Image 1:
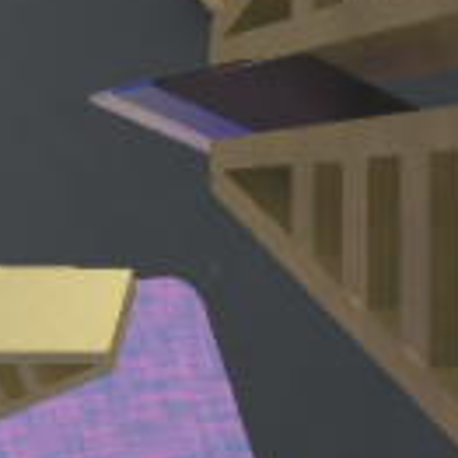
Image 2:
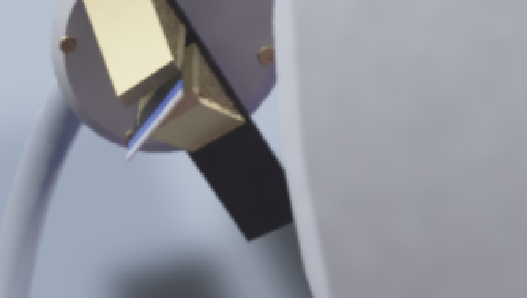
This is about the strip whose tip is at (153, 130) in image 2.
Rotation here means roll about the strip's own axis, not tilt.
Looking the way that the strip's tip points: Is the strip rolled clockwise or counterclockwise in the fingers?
Clockwise
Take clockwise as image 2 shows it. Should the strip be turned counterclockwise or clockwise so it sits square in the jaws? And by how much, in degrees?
Clockwise, 20°
